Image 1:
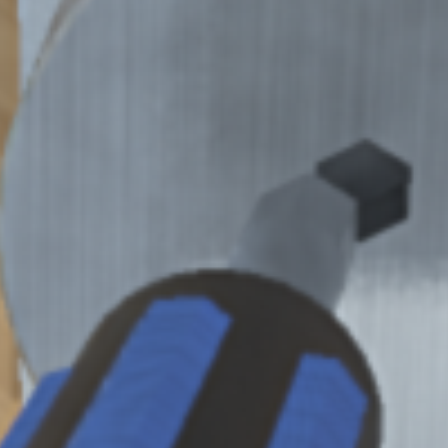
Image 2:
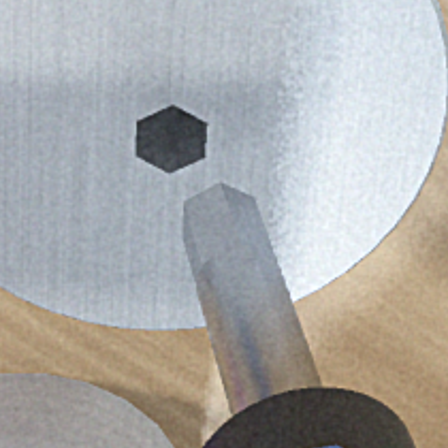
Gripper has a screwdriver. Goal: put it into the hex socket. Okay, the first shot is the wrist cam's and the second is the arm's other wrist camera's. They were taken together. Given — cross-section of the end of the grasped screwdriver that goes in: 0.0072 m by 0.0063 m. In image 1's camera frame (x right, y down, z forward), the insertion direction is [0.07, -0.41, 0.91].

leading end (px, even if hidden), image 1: (308, 223)
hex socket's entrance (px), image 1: (362, 191)
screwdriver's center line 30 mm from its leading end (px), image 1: (236, 392)
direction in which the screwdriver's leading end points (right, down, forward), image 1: [0.21, -0.41, 0.89]
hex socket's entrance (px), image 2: (171, 139)
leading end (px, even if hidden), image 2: (217, 214)
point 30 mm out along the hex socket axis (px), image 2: (178, 344)
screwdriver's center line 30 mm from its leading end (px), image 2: (291, 443)
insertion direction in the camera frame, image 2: [-0.03, -0.46, 0.89]
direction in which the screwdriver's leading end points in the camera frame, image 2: [-0.17, -0.45, 0.88]
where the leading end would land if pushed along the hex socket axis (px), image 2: (212, 149)
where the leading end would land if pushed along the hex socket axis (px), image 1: (307, 176)
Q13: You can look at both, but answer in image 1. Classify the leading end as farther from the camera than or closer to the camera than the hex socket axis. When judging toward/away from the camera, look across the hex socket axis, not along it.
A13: closer
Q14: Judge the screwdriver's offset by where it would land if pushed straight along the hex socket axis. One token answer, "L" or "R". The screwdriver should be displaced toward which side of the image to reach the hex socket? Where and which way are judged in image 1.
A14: R
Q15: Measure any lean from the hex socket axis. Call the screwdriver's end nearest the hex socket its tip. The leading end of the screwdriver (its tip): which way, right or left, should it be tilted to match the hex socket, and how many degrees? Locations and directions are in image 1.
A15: Left, 7.9°
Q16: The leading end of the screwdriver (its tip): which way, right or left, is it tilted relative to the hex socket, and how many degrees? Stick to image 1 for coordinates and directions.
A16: Right, 7.9°
